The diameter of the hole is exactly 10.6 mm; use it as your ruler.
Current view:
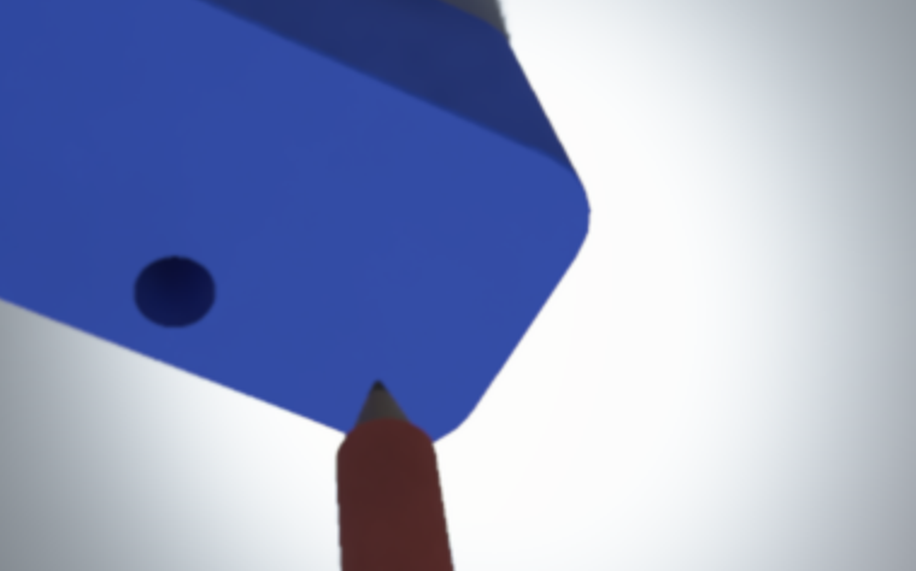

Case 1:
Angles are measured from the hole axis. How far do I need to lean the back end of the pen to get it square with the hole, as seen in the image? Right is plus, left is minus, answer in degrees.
4°
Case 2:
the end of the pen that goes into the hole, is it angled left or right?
right
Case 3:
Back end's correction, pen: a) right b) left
a
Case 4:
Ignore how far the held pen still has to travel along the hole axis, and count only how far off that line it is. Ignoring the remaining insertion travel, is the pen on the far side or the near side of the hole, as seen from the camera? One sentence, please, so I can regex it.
It is on the near side.
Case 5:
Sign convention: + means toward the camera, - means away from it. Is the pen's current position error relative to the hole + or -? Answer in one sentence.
The error is +.
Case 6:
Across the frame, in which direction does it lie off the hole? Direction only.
right
